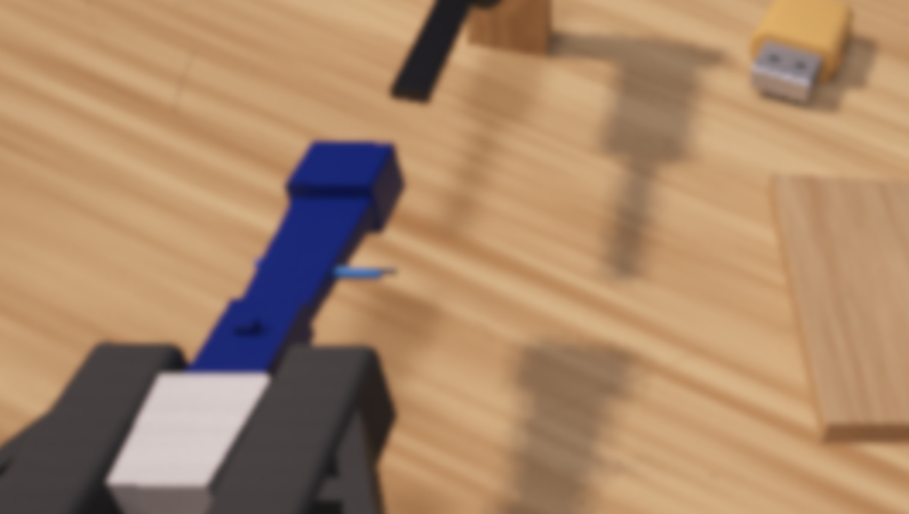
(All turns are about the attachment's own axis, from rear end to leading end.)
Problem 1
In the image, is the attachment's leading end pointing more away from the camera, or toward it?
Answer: away
